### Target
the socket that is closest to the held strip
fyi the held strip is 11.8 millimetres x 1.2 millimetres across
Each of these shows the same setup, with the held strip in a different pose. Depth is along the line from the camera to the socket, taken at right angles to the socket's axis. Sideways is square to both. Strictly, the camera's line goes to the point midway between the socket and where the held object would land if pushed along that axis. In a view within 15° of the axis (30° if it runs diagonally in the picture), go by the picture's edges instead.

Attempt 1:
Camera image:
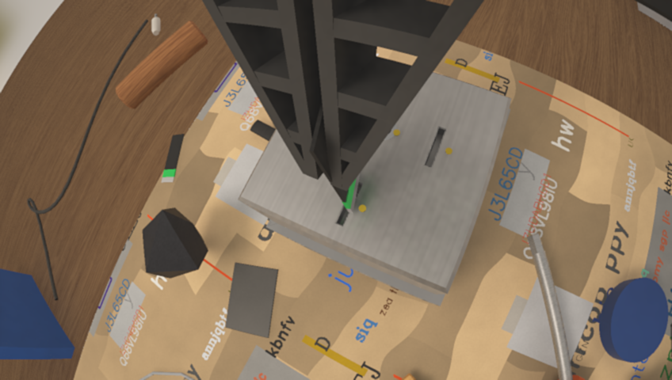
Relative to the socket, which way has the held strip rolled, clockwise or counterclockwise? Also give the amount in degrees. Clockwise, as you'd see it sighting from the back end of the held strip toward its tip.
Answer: Counterclockwise, 14°
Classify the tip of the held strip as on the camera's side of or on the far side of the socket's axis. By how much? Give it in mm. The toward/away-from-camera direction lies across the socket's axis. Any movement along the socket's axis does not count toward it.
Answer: Far side, 2.1 mm
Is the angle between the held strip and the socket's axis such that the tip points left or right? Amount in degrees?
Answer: 0°

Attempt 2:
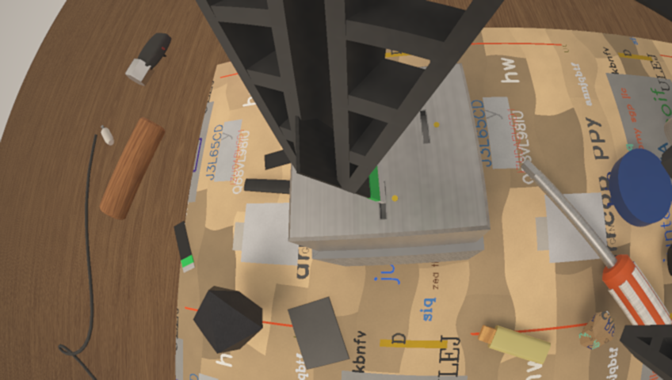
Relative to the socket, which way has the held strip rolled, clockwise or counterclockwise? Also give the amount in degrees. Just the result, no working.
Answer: Counterclockwise, 1°
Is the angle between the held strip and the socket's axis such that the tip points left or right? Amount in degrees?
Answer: Right, 14°
